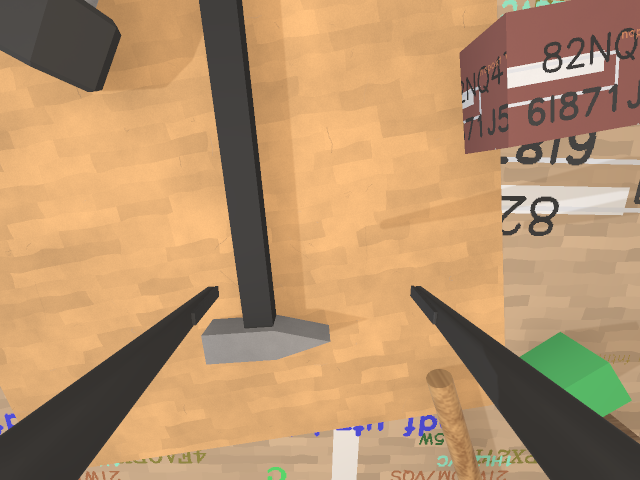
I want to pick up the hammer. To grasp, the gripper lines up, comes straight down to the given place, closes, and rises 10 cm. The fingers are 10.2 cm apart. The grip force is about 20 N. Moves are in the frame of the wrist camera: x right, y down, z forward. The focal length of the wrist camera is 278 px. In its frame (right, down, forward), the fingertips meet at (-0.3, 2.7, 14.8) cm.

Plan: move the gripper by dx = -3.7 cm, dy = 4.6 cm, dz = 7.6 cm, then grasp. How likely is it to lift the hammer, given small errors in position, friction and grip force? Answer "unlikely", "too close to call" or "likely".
too close to call
